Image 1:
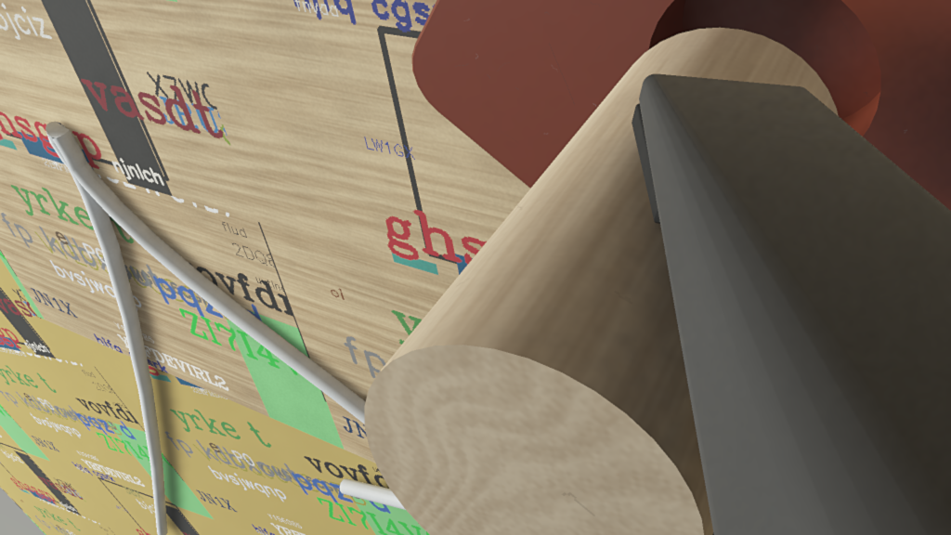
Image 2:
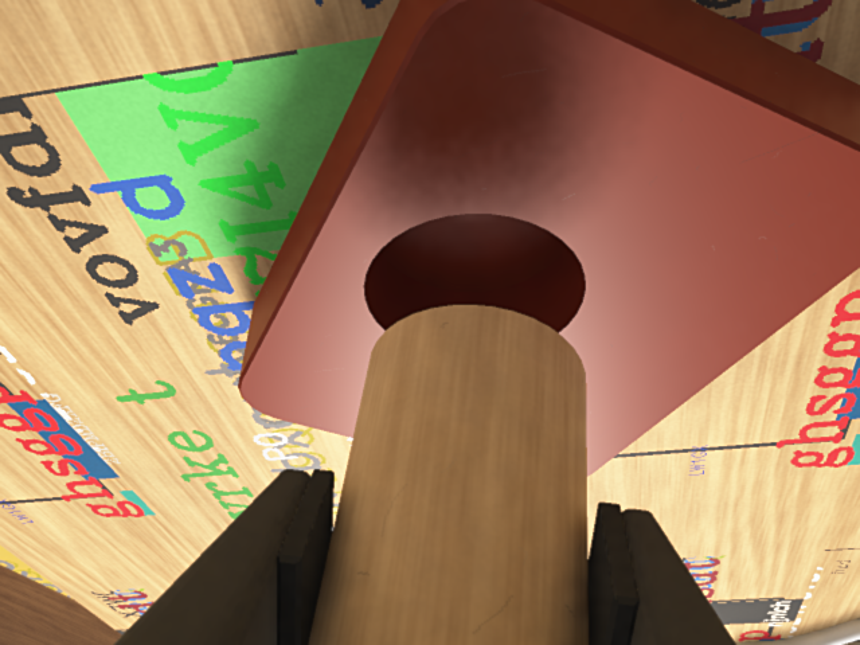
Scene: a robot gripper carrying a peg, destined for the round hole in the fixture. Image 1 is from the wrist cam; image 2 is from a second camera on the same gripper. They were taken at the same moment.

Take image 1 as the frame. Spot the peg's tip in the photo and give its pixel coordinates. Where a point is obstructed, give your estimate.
[719, 137]

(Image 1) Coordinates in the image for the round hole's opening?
[756, 81]

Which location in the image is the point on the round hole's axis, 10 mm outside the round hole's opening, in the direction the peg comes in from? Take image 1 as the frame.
[732, 117]

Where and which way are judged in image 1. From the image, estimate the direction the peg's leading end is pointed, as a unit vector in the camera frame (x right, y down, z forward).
[0.45, -0.56, 0.70]

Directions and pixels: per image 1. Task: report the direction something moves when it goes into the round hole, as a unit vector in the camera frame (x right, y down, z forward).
[0.50, -0.61, 0.61]

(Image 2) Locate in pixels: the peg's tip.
[476, 379]

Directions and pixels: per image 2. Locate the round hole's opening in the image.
[474, 294]

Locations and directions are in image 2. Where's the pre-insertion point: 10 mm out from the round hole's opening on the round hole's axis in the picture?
[475, 349]

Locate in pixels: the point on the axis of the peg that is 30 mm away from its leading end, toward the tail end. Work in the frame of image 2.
[454, 594]

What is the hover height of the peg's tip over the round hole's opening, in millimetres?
15 mm

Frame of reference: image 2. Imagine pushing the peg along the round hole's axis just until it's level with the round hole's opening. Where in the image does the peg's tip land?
[474, 294]

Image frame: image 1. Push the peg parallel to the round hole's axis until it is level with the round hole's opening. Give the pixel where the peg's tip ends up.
[755, 81]

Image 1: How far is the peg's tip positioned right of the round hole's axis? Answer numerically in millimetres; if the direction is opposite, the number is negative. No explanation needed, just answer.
0

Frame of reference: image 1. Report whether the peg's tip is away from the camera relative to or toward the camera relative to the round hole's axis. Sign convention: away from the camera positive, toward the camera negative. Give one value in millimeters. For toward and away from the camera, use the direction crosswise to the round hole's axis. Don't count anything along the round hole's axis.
0

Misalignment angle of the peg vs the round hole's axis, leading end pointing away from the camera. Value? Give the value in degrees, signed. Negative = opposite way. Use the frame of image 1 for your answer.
6

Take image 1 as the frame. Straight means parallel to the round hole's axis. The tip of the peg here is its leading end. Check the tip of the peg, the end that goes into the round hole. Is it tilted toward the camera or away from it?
Away from it

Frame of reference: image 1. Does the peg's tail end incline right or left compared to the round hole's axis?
right
